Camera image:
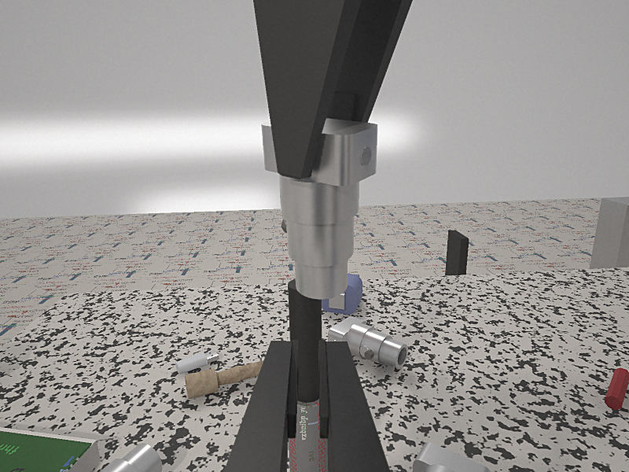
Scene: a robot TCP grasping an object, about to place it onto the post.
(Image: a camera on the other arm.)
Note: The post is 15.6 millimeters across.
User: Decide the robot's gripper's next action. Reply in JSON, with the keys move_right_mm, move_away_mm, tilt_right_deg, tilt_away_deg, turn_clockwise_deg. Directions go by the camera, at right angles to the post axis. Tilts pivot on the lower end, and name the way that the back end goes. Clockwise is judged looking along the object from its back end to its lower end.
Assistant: {"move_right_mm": -7.8, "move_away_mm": 7.6, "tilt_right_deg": 1, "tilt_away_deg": 9, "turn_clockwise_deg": 0}
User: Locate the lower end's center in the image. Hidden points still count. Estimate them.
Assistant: (321, 285)
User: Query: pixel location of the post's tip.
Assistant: (304, 283)
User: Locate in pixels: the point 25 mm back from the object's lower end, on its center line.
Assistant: (320, 234)
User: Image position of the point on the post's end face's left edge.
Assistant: (287, 284)
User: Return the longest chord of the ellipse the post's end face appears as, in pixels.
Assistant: 33
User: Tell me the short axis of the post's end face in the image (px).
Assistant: 13
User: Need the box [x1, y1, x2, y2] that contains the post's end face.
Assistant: [287, 277, 321, 290]
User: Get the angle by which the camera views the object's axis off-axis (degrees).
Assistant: 58
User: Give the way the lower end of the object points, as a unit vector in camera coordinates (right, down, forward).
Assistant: [0.03, 0.90, 0.43]
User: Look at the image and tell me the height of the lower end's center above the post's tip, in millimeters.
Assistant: 2.4
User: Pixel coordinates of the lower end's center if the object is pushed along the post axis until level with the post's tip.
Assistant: (321, 289)
